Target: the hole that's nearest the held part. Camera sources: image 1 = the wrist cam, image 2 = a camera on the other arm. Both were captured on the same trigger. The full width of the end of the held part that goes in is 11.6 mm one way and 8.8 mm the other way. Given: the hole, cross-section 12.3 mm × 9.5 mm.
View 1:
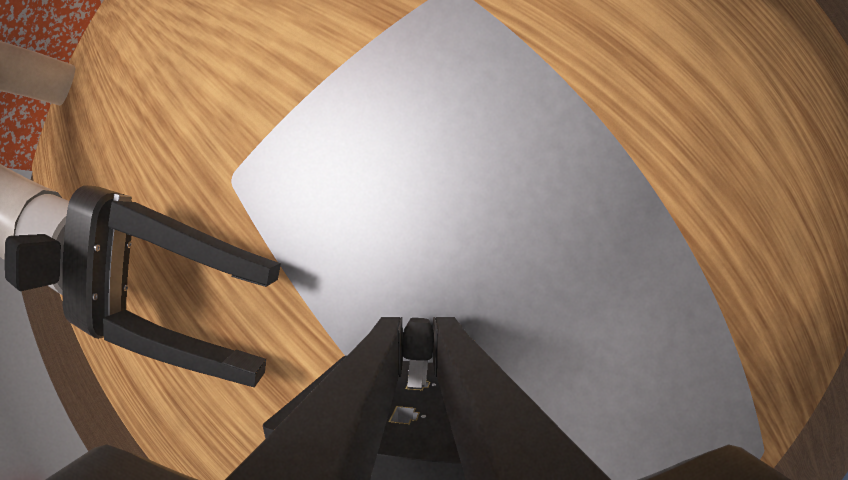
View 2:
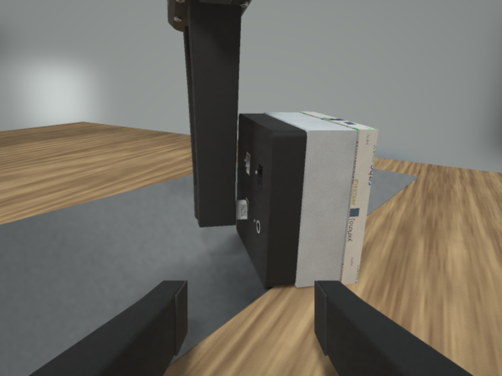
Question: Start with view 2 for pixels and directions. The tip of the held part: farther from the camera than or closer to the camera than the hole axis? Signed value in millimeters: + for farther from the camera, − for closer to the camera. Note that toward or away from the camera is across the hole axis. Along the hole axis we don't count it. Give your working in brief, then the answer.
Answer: View 2: tip at (246, 209), hole at (246, 208)
View 1: tip at (414, 382), hole at (416, 383)
Let g be the gap along the axis, d the offset away from view 2's camera, and s the offset downward in view 2
s ≈ 0.4 mm
In view 2 it looks 0.4 mm out along the axis: 0.98 g + 0.22 d = 0.4
In view 1 it looks -1.0 mm across the axis (right is positive): 0.98 d - 0.19 s = -1.0
Solving: g = 0.6 mm, d = -0.9 mm
Final answer: -0.9

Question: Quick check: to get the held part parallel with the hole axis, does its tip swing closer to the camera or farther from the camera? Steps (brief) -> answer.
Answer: If it were straight, the held part would be seen about 77° from end-on
It's seen about 82° from end-on
Its rear end leans 82 - 77 = 5° farther from the camera, so its tip points closer to the camera
Final answer: farther

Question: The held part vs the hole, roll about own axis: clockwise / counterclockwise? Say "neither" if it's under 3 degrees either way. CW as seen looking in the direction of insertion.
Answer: counterclockwise
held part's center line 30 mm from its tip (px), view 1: (419, 325)
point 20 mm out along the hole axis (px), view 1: (416, 346)
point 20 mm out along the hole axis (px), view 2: (217, 210)
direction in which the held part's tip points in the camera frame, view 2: [0.99, -0.05, 0.15]
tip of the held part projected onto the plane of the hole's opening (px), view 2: (247, 209)
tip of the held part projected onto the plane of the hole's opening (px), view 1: (414, 383)
